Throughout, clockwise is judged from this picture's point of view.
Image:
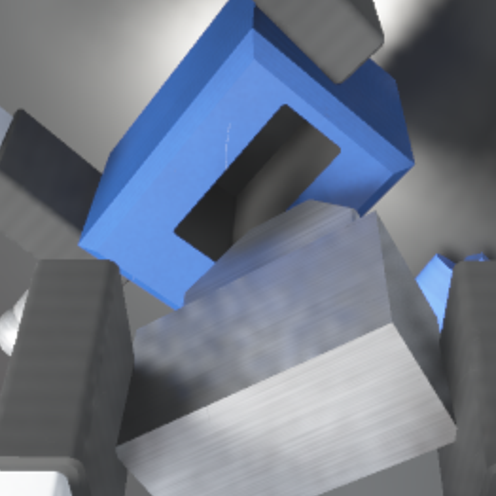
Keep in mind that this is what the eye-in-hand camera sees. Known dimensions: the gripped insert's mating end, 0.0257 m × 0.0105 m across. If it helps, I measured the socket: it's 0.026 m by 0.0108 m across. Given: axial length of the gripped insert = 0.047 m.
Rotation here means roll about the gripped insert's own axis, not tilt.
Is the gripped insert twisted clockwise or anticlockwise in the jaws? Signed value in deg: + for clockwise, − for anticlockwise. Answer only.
-30
